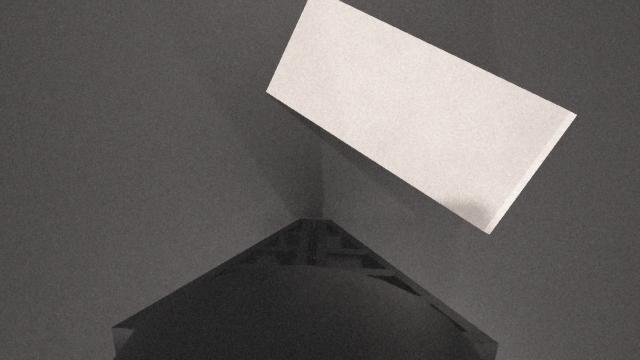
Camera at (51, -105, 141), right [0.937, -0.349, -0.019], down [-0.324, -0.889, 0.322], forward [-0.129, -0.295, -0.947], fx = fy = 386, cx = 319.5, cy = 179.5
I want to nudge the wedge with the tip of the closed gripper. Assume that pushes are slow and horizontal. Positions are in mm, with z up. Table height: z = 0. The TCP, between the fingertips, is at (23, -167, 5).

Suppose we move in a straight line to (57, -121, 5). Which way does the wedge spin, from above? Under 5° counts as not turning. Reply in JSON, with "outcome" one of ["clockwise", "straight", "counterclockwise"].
{"outcome": "clockwise"}
